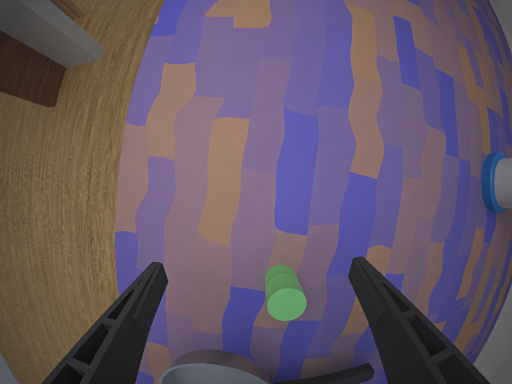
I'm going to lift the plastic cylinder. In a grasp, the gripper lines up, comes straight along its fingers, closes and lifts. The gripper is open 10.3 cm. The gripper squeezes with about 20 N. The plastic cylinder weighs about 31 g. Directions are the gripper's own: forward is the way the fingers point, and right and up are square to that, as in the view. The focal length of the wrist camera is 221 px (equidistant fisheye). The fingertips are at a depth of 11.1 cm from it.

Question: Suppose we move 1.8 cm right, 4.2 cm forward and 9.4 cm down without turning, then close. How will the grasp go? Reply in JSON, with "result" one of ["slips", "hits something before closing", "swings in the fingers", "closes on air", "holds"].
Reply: {"result": "closes on air"}
